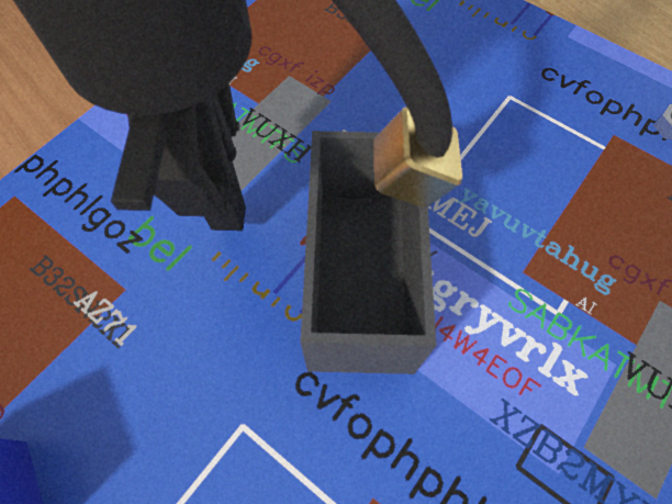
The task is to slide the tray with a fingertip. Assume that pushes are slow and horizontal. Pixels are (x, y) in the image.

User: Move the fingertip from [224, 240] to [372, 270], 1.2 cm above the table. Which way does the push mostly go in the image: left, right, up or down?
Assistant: right

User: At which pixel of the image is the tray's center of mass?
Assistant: [363, 258]

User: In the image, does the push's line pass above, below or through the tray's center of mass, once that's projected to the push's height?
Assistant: Through it

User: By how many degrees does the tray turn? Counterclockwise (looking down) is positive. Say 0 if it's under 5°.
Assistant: 0
